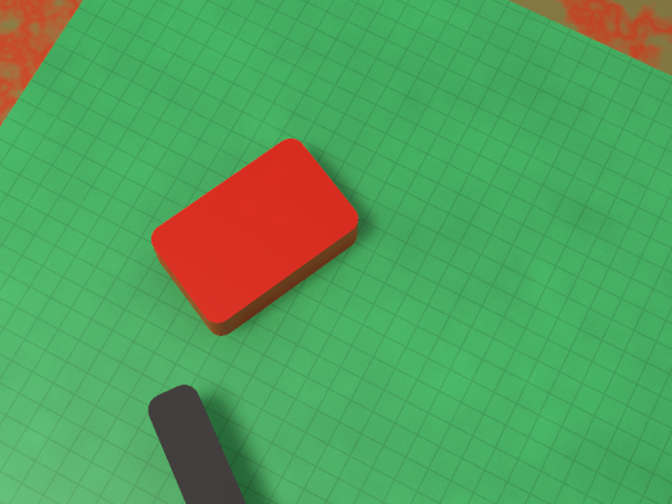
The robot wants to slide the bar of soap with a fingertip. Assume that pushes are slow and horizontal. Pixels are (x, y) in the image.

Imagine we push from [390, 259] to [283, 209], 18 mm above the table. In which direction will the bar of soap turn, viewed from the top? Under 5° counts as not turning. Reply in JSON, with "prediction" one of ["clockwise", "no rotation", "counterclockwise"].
{"prediction": "counterclockwise"}
